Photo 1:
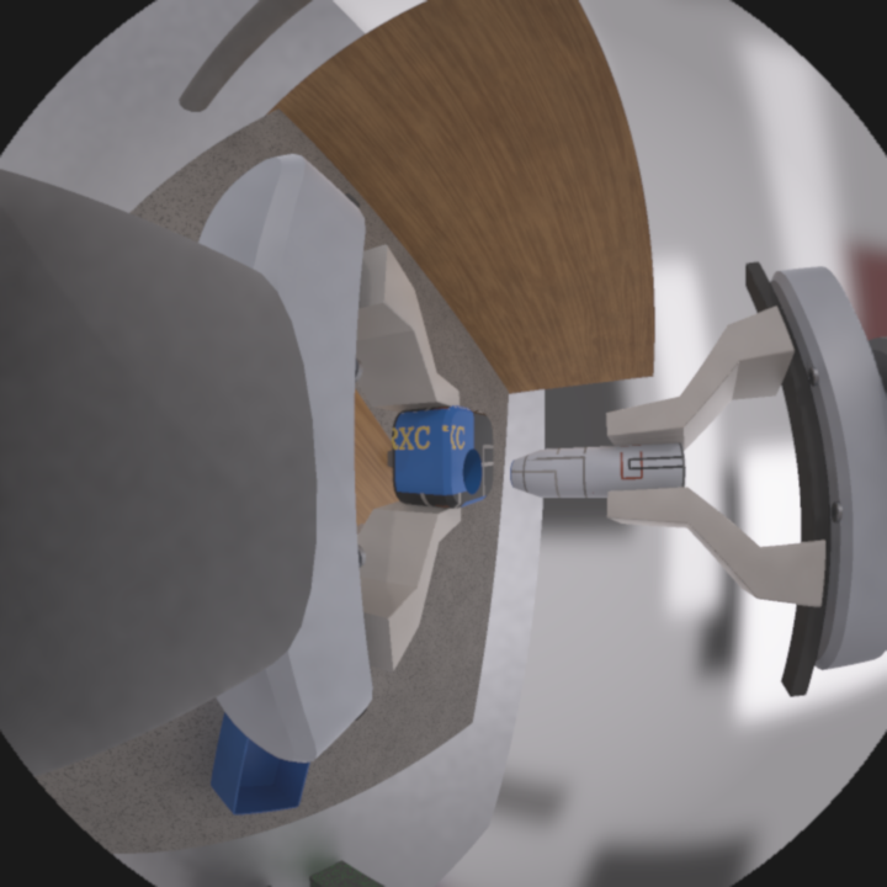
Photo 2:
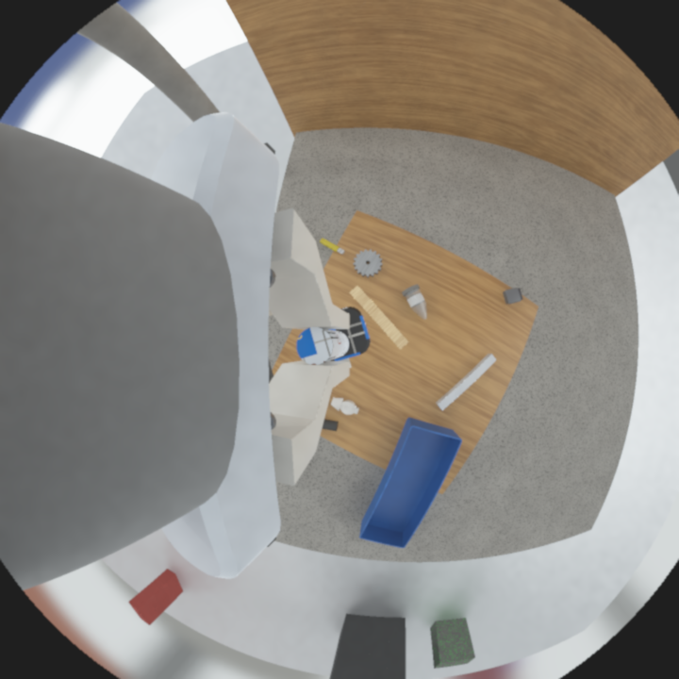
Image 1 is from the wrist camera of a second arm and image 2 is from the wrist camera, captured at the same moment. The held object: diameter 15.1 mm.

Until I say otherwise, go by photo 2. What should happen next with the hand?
Tilt the held object's tail end 2.3° right, pivoting on its tip. Move the held object 2.2 mm left. Then push it straight in.
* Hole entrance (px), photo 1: (473, 471)
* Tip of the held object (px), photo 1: (514, 473)
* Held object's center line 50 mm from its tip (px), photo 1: (672, 469)
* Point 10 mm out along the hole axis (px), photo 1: (501, 472)
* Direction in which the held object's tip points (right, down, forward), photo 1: [-0.85, 0.05, 0.53]
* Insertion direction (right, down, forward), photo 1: [-0.86, 0.02, 0.50]
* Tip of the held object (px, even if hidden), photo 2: (338, 343)
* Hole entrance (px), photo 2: (338, 343)
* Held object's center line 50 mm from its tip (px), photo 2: (316, 345)
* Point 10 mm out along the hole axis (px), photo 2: (336, 343)
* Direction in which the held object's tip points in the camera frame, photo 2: [0.18, 0.00, 0.98]
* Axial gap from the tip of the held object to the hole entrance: 14.1 mm
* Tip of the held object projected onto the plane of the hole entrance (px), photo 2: (341, 343)
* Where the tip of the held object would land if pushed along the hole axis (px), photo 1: (475, 473)
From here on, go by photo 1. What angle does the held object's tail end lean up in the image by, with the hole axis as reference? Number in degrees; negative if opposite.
1.4
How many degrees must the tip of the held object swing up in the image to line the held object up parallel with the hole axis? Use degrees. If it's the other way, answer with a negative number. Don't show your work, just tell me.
1.4
